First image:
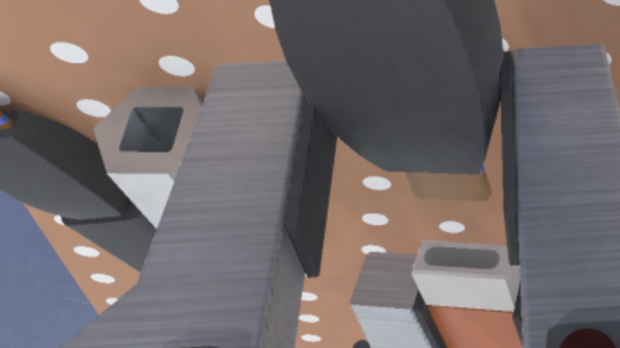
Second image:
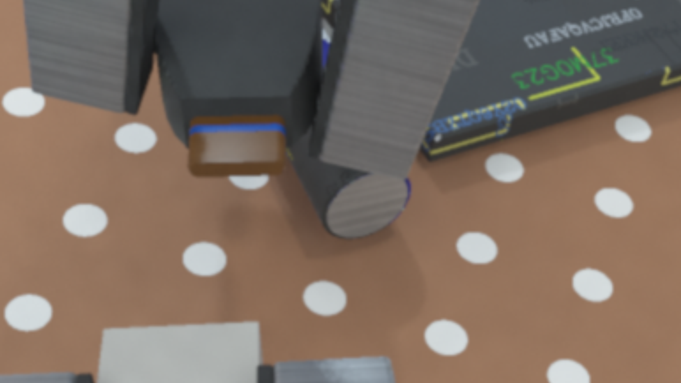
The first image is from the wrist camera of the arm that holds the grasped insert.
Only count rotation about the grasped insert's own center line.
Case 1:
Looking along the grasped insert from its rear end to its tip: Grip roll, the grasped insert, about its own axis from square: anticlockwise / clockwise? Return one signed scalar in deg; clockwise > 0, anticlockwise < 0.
12.3
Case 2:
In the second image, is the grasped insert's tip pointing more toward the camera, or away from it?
Toward
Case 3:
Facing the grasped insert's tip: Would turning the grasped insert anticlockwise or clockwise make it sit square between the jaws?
Clockwise
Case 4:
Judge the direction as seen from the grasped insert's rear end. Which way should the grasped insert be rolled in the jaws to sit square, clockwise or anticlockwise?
Anticlockwise
